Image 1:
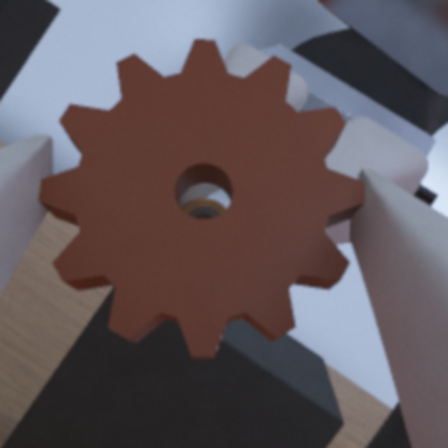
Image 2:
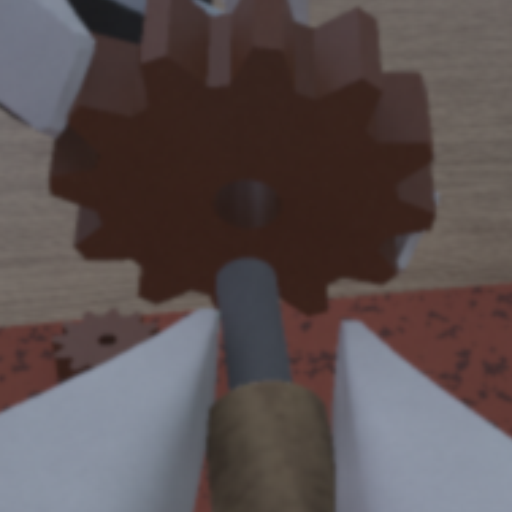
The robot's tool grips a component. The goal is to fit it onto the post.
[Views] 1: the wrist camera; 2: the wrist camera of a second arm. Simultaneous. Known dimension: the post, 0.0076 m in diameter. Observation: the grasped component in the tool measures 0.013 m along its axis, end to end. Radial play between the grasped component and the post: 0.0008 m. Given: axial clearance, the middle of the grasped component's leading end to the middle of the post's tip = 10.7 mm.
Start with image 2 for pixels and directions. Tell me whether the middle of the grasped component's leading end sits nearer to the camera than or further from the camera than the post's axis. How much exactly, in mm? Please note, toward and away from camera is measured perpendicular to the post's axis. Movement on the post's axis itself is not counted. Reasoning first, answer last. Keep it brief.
Leading end at (247, 205), post at (244, 272)
Gap along the axis ≈ 10.7 mm
Pushed straight on, it lands at (255, 260)
Its miss has a component of 10.9 px nearer to the camera
Scale that way ≈ 5.75 px/mm
Offset = 10.9 / 5.75 = 1.9 mm
=> 1.9 mm nearer

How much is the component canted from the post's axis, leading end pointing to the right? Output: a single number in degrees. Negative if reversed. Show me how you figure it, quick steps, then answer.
Leading end at (247, 205)
10 mm back along its center line: (248, 151)
If it were straight, that would be at (240, 157)
The difference has a component of 8.8 px to the right
At about 7.25 px/mm, that's 8.8 / 7.25 = 1.2 mm
Its tail end leans asin(1.2 / 10) = 7° that way, so its leading end points to the left
=> -7

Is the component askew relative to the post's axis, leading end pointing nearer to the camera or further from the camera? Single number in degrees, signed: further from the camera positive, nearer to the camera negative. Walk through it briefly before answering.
Leading end at (247, 205)
10 mm back along its center line: (248, 151)
If it were straight, that would be at (240, 157)
The difference has a component of 5.9 px nearer to the camera
At about 5.9 px/mm, that's 5.9 / 5.9 = 1.0 mm
Its tail end leans asin(1.0 / 10) = 6° that way, so its leading end points further from the camera
=> 6
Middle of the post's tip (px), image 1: (204, 225)
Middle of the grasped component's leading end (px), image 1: (205, 209)
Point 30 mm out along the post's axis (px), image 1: (205, 217)
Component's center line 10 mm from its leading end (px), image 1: (204, 195)
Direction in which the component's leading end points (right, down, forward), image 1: [-0.06, 0.19, 0.98]
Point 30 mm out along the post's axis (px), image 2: (224, 129)
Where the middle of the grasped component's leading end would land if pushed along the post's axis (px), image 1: (204, 212)
